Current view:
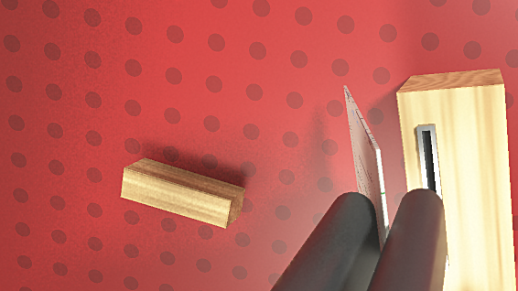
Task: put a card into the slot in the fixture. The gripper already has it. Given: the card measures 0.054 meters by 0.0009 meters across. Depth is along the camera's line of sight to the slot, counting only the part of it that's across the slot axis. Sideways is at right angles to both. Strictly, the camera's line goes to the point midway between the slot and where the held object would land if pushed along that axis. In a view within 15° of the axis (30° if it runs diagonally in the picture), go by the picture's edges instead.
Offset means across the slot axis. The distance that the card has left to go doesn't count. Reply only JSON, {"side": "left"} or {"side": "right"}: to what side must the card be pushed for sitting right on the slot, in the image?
{"side": "right"}

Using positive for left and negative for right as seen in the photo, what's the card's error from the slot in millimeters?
+34.2 mm

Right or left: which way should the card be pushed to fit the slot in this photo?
It should be pushed to the right.

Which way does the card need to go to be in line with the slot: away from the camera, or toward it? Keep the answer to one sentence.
It needs to go away from the camera.

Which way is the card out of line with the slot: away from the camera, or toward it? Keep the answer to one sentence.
It is out of line toward the camera.

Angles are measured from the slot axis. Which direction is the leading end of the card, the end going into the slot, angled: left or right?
left

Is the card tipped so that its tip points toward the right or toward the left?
Its tip points toward the left.
